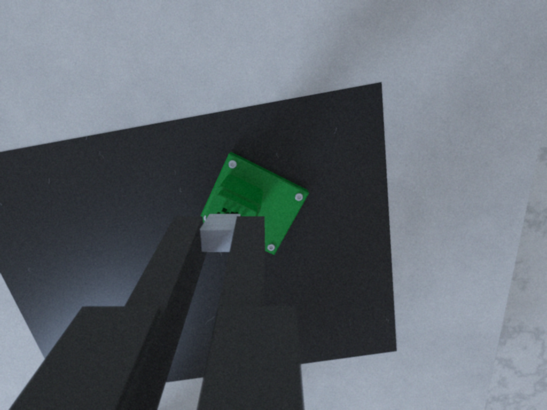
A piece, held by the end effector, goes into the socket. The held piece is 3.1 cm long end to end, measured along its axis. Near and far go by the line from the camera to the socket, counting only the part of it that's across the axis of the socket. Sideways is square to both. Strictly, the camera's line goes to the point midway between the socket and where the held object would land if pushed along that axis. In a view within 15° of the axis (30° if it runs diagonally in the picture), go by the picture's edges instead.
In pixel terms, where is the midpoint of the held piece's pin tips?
[228, 217]
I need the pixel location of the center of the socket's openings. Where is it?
[230, 217]
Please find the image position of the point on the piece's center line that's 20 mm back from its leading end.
[222, 231]
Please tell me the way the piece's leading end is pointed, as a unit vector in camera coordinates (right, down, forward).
[0.00, -0.30, 0.95]
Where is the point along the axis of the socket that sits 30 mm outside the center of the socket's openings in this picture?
[221, 239]
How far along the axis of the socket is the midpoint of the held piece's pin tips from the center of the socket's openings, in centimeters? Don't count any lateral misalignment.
0.28 cm
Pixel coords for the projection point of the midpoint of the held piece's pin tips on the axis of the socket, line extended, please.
[230, 219]
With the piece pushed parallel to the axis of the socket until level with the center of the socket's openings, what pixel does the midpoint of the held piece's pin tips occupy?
[228, 215]
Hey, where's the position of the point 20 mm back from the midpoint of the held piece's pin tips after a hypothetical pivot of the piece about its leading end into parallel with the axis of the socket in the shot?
[222, 231]
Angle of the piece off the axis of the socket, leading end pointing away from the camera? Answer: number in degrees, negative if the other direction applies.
0
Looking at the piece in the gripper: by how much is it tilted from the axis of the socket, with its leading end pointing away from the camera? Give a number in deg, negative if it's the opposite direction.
0
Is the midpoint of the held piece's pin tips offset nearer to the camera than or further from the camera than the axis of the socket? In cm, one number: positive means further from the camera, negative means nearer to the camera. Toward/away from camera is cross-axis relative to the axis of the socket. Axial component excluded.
-0.07
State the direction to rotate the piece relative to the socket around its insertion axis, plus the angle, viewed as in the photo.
clockwise, 27°
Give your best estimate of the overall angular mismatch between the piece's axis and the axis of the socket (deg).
0
